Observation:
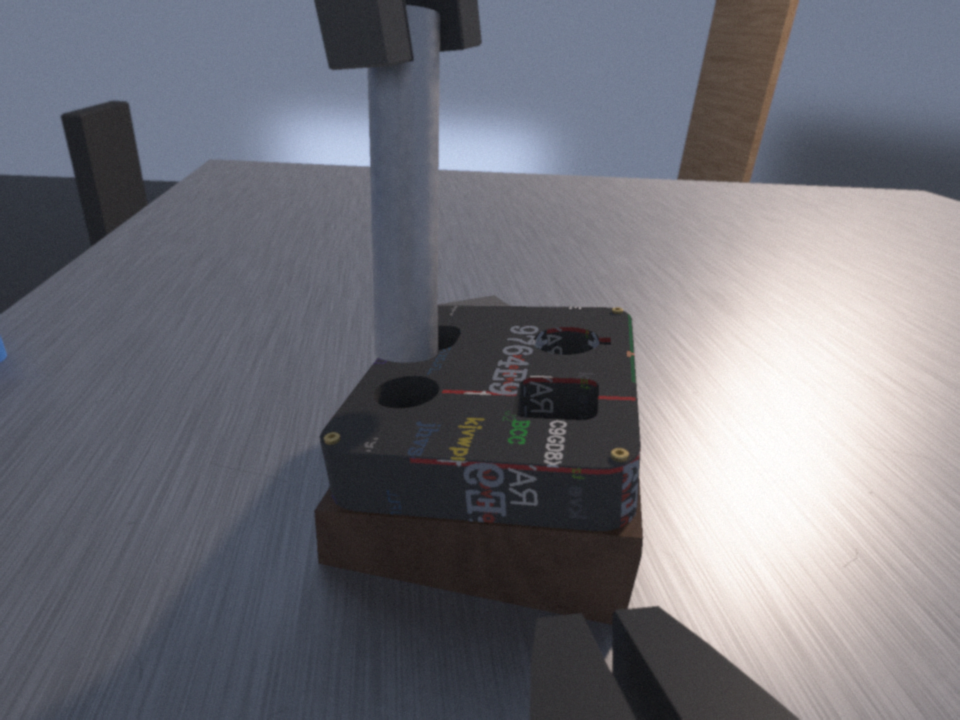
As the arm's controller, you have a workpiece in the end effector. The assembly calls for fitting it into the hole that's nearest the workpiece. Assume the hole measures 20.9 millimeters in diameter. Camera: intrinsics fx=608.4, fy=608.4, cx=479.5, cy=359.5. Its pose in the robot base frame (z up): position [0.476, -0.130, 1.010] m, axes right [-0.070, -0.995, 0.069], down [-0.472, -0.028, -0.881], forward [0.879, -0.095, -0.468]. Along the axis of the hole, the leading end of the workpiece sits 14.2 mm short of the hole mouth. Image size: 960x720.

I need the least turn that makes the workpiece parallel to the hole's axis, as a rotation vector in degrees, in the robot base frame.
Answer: [-6, -7, 1]
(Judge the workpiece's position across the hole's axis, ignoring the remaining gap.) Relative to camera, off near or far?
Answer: Near
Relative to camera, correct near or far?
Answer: Far
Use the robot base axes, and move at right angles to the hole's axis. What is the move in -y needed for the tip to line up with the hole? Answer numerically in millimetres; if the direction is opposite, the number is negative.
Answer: -1.7
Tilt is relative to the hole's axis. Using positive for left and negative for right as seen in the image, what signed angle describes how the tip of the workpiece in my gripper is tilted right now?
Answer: 7°
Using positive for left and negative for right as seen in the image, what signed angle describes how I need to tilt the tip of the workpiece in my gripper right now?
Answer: -7°
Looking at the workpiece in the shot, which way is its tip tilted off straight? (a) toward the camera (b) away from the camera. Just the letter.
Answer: a
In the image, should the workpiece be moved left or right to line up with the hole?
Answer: Left
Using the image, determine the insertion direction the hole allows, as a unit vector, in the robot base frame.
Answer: [-0.04, -0.13, -0.99]
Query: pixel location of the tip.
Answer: [406, 352]
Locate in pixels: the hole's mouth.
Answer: [406, 391]
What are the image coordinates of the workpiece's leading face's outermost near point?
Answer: [408, 362]
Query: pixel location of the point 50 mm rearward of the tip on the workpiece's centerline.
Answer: [404, 180]
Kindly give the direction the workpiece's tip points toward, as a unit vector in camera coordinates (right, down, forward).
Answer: [-0.03, 0.95, 0.32]
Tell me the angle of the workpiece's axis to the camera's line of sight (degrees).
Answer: 72 deg
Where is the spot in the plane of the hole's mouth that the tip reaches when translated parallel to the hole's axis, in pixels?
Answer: [411, 393]
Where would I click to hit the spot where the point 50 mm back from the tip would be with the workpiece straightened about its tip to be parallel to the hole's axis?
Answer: [383, 183]
